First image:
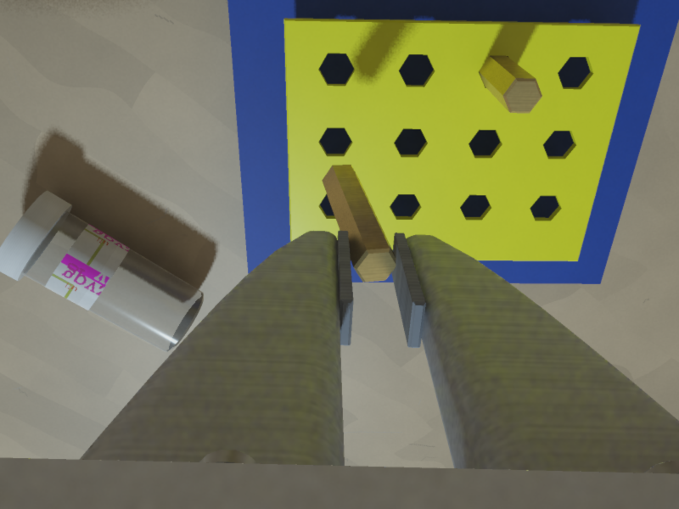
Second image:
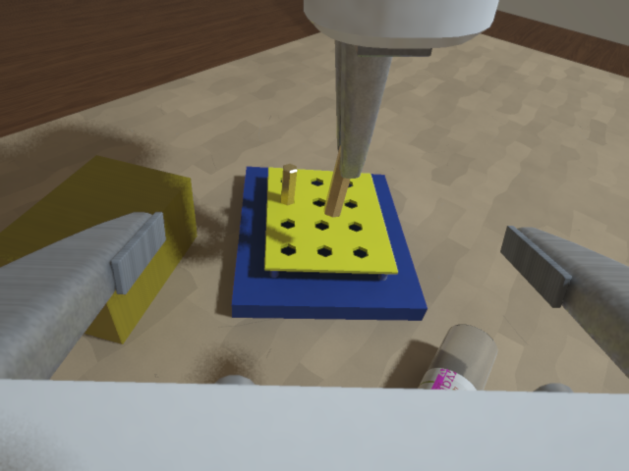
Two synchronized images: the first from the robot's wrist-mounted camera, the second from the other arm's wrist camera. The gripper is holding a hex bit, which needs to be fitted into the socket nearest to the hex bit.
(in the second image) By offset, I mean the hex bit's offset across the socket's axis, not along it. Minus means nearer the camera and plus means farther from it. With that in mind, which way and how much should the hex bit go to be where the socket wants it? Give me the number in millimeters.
-0.9 mm

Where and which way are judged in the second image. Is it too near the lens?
No

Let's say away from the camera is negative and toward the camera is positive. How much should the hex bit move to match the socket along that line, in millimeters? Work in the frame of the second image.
+0.9 mm

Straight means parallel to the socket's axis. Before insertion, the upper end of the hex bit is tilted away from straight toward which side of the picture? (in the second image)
Right

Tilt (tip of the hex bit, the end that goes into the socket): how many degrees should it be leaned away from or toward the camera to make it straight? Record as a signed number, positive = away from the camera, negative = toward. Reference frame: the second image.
12°

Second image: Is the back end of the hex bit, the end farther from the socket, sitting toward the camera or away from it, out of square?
Away from it

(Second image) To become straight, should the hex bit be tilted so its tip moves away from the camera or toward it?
It should be tilted so its tip moves away from the camera.
